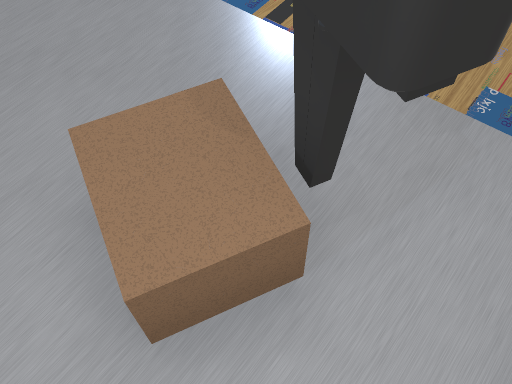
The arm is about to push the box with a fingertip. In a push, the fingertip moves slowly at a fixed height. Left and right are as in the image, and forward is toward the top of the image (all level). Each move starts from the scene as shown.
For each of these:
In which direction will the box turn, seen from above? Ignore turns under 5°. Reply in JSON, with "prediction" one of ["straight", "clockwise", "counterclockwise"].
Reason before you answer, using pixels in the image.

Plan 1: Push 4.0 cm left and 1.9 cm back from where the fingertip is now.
Center of mass: [188, 204]
Path: [312, 174] to [225, 208]
Looking along the push, its line passes 1.4 cm left of the center of mass.
Pushing on the left turns it clockwise.
Answer: {"prediction": "clockwise"}

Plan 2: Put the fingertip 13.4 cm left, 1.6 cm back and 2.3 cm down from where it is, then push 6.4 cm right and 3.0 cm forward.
Center of mass: [188, 204]
Path: [36, 232] to [172, 181]
Looking along the push, its line passes 2.8 cm left of the center of mass.
Pushing on the left turns it clockwise.
Answer: {"prediction": "clockwise"}

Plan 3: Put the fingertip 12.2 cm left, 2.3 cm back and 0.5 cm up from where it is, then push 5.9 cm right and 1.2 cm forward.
Center of mass: [188, 204]
Path: [36, 214] to [174, 190]
Looking along the push, its line passes 0.1 cm left of the center of mass.
That leaves almost no lever to turn it.
Answer: {"prediction": "straight"}

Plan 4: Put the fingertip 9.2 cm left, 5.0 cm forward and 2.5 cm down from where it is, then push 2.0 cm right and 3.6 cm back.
Center of mass: [188, 204]
Path: [140, 130] to [169, 182]
The line of the push goes through the center of mass.
That leaves almost no lever to turn it.
Answer: {"prediction": "straight"}

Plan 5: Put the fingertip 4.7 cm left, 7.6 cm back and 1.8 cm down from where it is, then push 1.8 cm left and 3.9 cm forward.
Center of mass: [188, 204]
Path: [205, 350] to [170, 264]
Looking along the push, its line passes 1.7 cm left of the center of mass.
Pushing on the left turns it clockwise.
Answer: {"prediction": "clockwise"}
